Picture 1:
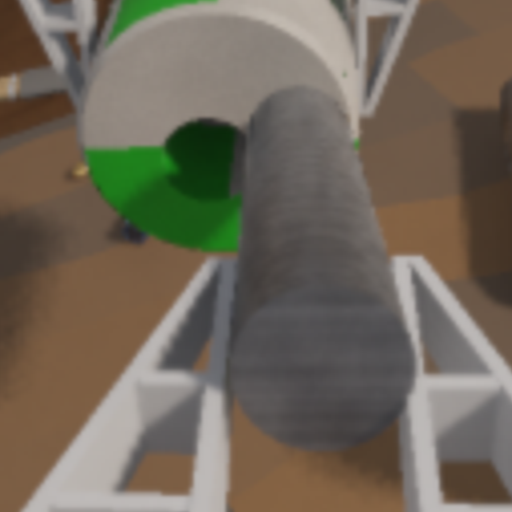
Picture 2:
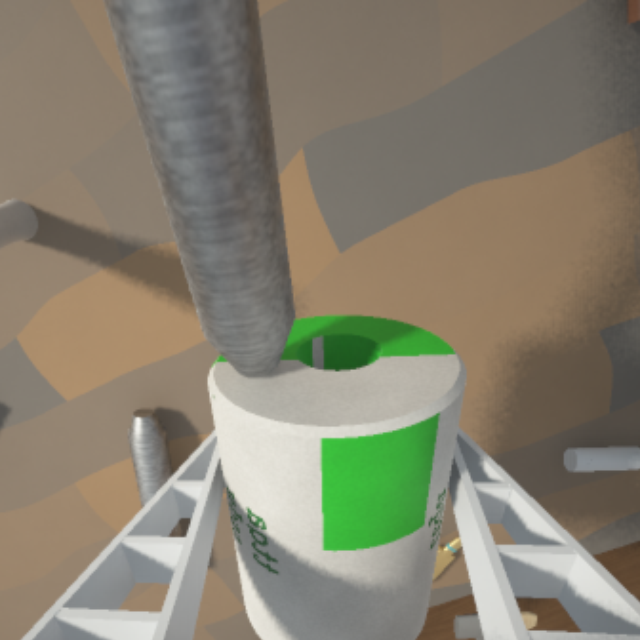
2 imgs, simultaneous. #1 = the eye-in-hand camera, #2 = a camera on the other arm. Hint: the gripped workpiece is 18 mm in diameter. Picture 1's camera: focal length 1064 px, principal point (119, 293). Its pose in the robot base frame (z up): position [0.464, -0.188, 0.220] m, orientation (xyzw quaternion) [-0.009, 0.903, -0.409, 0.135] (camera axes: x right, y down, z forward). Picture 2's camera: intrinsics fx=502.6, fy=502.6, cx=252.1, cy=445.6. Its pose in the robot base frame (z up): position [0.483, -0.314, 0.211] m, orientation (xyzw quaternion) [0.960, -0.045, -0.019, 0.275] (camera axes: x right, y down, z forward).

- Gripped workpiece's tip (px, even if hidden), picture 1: (296, 122)
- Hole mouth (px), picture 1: (208, 161)
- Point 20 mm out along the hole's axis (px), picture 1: (199, 220)
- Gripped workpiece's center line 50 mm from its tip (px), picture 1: (305, 211)
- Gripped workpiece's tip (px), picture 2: (257, 362)
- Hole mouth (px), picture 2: (338, 351)
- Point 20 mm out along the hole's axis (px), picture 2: (338, 257)
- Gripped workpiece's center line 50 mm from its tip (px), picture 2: (197, 76)
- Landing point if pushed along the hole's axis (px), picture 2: (258, 372)
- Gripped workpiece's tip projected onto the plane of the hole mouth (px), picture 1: (296, 116)
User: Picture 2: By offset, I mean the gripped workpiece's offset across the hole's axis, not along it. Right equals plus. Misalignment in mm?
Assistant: -17 mm
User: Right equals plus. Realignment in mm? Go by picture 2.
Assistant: 17 mm
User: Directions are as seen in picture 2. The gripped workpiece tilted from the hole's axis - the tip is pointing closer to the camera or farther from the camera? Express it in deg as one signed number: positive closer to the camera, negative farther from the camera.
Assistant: -15
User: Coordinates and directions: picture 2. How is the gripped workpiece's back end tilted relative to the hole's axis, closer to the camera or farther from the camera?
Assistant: Closer
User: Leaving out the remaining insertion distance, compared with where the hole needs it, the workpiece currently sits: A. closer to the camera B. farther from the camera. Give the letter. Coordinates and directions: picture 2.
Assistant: A
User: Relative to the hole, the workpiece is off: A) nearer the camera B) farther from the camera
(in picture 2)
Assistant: A
